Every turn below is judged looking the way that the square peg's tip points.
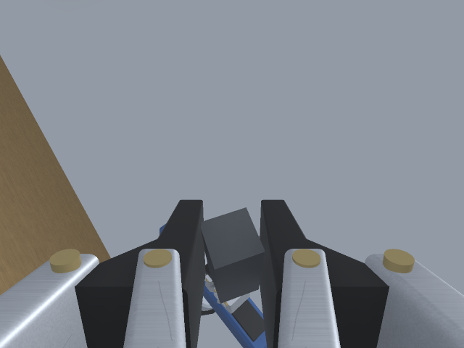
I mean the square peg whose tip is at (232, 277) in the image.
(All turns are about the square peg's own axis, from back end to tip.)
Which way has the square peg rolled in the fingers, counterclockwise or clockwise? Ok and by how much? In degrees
Counterclockwise, 20 deg
